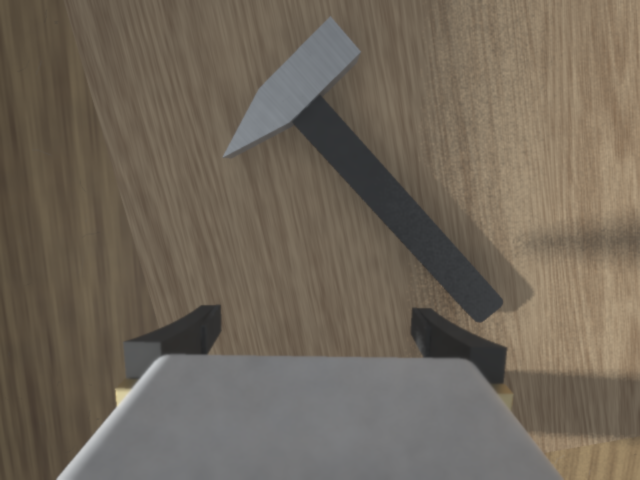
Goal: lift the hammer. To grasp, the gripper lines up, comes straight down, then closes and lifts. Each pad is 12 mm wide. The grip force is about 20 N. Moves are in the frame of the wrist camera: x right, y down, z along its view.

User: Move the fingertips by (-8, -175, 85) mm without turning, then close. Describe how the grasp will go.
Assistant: It slips out as the fingers close.

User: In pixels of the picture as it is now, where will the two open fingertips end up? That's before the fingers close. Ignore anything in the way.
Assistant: (242, 18) and (368, 21)

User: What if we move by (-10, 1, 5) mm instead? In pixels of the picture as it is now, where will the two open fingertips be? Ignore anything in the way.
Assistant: (200, 317) and (384, 320)

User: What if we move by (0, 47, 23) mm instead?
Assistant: (233, 406) and (400, 408)

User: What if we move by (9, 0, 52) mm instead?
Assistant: (260, 299) and (405, 301)

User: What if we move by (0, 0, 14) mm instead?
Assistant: (228, 311) and (404, 314)

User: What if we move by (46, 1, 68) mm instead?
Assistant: (325, 296) and (460, 298)

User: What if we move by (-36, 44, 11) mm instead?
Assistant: (148, 410) and (326, 412)

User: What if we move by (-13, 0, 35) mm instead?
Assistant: (214, 304) and (371, 306)

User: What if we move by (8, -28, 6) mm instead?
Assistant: (241, 252) and (424, 255)
